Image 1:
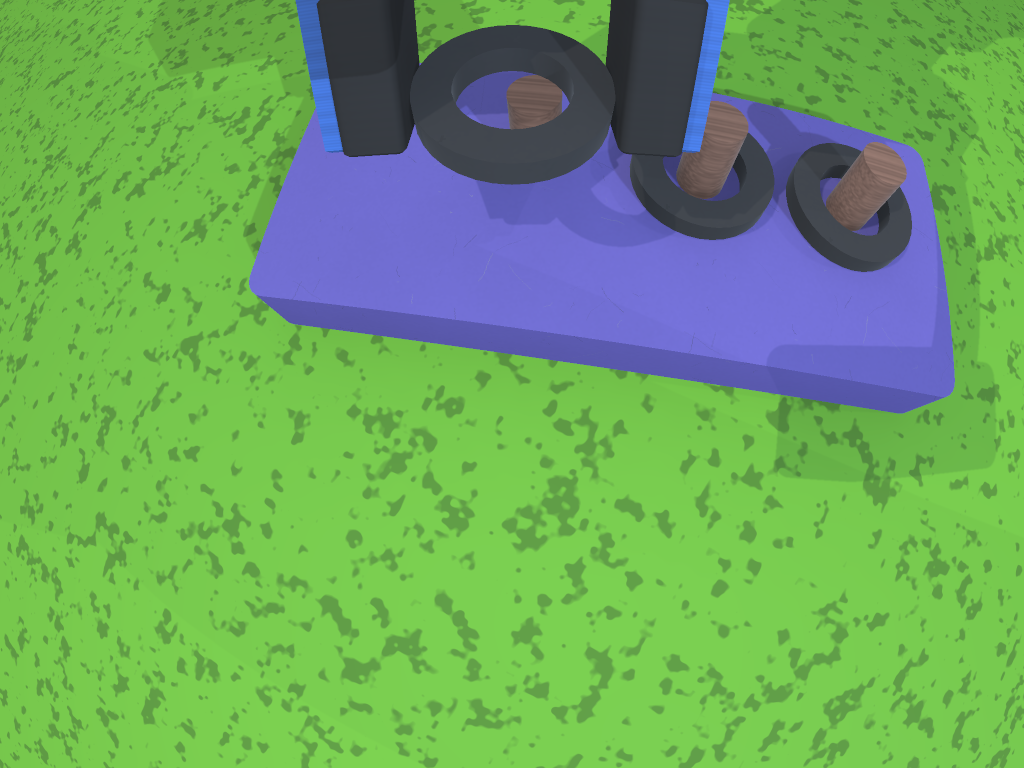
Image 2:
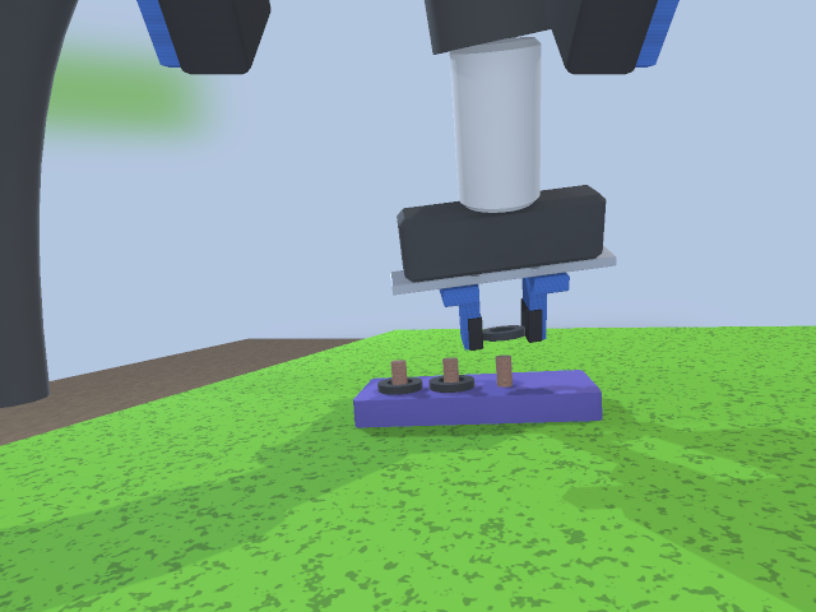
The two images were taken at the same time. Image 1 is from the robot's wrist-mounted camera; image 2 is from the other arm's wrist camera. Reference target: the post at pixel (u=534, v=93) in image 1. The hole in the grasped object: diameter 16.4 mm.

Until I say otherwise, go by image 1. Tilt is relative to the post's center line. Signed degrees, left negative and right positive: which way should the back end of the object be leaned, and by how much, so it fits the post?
-3°
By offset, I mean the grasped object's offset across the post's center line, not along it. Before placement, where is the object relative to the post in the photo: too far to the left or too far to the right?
It's too far to the left.
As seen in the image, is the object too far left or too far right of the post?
Too far left
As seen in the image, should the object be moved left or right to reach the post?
Right
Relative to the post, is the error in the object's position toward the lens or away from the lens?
Toward the lens
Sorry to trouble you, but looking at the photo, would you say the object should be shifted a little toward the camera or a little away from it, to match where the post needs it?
away
